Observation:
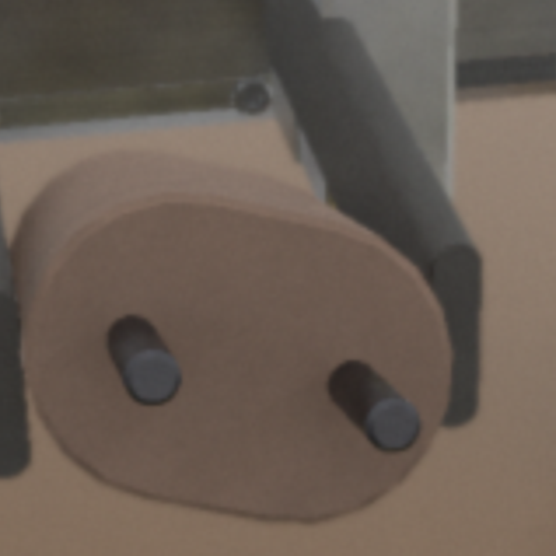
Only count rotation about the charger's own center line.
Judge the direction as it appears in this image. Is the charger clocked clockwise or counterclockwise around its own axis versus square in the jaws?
clockwise
